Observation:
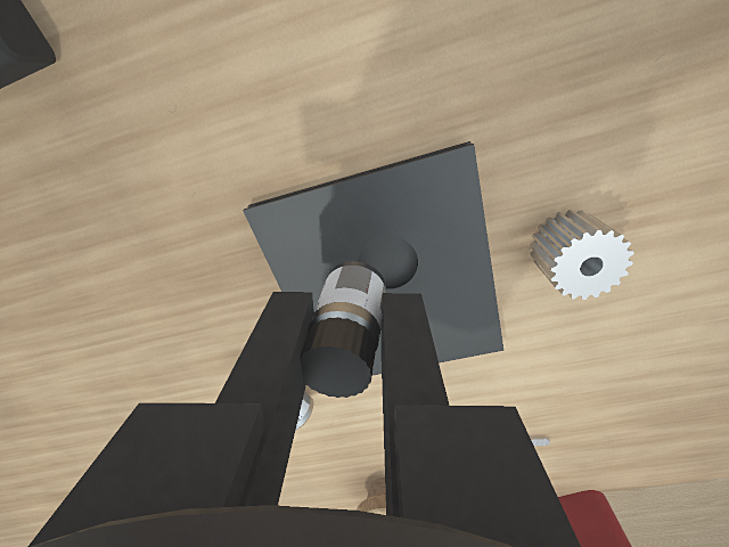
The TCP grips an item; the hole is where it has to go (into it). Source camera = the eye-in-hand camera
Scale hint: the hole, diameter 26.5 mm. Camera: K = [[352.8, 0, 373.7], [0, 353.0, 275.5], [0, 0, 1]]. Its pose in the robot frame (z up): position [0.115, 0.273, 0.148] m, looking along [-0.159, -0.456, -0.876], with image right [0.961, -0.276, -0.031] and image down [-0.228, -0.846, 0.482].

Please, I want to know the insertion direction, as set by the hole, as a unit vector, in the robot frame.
[0.00, 0.00, -1.00]
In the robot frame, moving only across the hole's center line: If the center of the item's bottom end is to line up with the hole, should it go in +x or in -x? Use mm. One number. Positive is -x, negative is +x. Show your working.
Move right ≈ 12.4 mm, along [0.94, -0.33, 0.00]
Move away from the camera ≈ 0.3 mm, along [-0.33, -0.94, 0.00]
x: 12.4 × 0.94 + 0.3 × -0.33 = 11.6 mm
Answer: -11.6
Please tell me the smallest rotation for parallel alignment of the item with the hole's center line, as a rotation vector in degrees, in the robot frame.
[-4, 6, 0]
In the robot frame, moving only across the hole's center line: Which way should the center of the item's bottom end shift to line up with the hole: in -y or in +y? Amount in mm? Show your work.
Move right ≈ 12.4 mm, along [0.94, -0.33, 0.00]
Move away from the camera ≈ 0.3 mm, along [-0.33, -0.94, 0.00]
y: 12.4 × -0.33 + 0.3 × -0.94 = -4.4 mm
Answer: -y, 4.4 mm
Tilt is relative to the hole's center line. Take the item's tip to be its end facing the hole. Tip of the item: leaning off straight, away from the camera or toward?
Toward
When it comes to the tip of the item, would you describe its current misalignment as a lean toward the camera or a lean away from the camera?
Toward
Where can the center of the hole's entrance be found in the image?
(388, 263)
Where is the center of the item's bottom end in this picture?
(356, 283)
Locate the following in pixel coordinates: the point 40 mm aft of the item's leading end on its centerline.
(337, 361)
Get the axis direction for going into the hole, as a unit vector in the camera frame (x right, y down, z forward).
[0.03, -0.48, 0.88]
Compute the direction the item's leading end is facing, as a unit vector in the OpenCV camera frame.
[0.11, -0.56, 0.82]
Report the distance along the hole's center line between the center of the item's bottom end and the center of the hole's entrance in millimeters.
20.1 mm
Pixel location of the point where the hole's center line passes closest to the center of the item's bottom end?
(388, 286)
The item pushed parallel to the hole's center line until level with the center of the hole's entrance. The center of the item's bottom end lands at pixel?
(360, 260)
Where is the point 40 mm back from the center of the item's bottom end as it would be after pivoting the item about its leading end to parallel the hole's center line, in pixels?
(346, 351)
